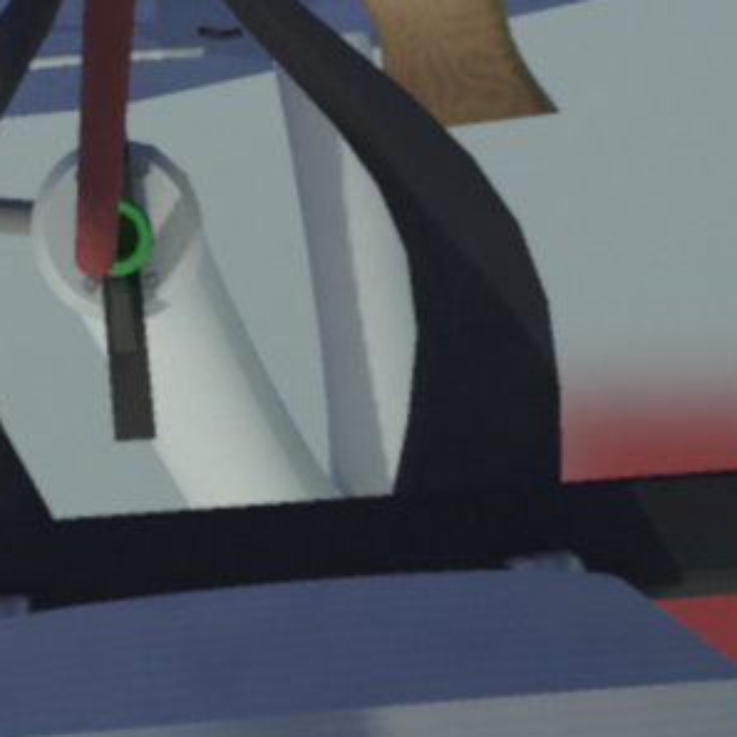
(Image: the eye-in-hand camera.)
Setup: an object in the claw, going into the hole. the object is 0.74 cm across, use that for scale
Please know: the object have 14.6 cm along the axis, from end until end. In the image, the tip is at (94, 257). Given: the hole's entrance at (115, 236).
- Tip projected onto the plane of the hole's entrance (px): (102, 244)
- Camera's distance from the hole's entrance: 25.5 cm
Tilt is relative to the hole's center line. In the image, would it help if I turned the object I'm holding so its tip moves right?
Yes
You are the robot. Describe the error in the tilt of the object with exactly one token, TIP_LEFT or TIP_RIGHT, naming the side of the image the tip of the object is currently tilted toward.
TIP_LEFT
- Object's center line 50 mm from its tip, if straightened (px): (83, 277)
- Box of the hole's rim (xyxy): [91, 210, 140, 263]
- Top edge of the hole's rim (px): (115, 210)
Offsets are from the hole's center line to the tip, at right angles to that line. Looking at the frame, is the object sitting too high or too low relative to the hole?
Too low
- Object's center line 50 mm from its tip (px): (104, 84)
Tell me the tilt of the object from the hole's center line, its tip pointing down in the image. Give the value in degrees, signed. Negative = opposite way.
31
